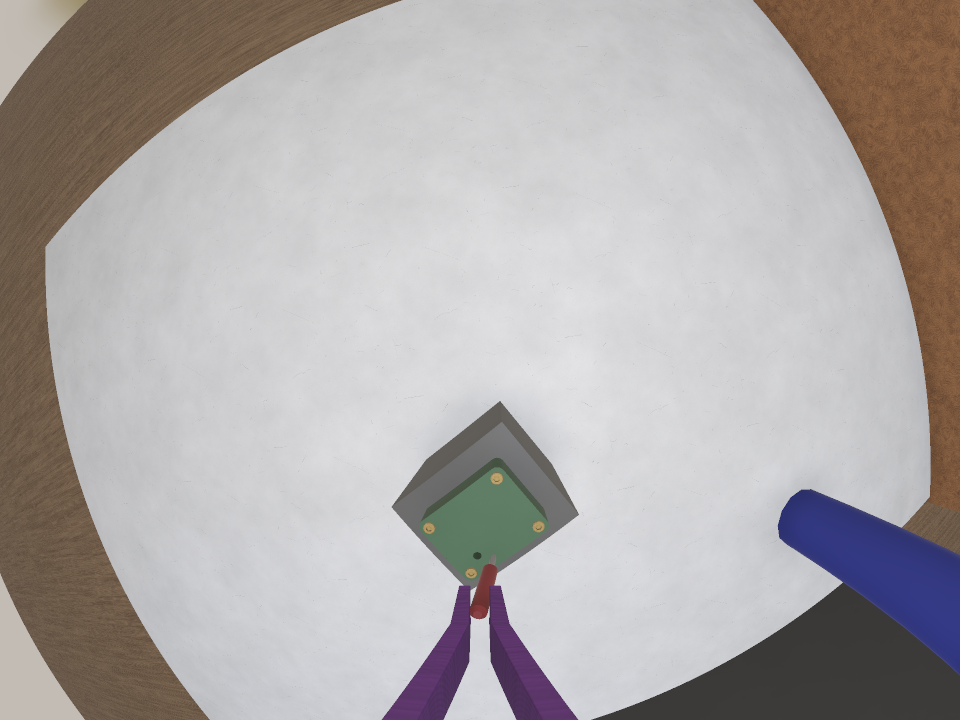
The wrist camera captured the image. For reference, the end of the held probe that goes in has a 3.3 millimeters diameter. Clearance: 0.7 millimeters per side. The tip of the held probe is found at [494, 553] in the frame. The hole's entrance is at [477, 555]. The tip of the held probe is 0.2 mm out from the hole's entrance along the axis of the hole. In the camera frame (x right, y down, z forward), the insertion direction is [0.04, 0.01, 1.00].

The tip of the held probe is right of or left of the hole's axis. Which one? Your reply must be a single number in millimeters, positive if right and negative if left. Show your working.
Tip at [494, 553], hole at [477, 555]
Gap along the axis ≈ 0.2 mm
Pushed straight in, it lands at [494, 553]
Its miss has a component of 17.1 px right
Scale that way ≈ 1.8 px/mm
Offset = 17.1 / 1.8 = 9.5 mm
=> 9.5
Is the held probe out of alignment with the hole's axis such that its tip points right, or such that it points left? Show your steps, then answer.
Tip at [494, 553]
50 mm back along its center line: [481, 601]
If it were straight, that would be at [493, 602]
The difference has a component of 12.3 px left
At about 2.26 px/mm, that's 12.3 / 2.26 = 5.4 mm
Its back end leans asin(5.4 / 50) = 6° that way, so its tip points right
=> right
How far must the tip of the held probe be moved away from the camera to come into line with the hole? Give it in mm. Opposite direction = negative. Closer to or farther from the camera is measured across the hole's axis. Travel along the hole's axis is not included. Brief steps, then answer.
Tip at [494, 553], hole at [477, 555]
Gap along the axis ≈ 0.2 mm
Pushed straight in, it lands at [494, 553]
Its miss has a component of 3.1 px towards the camera
Scale that way ≈ 1.53 px/mm
Offset = 3.1 / 1.53 = 2.0 mm
=> 2.0
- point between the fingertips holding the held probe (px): [479, 605]
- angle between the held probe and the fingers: 9°
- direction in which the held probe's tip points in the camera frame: [0.15, 0.01, 0.99]
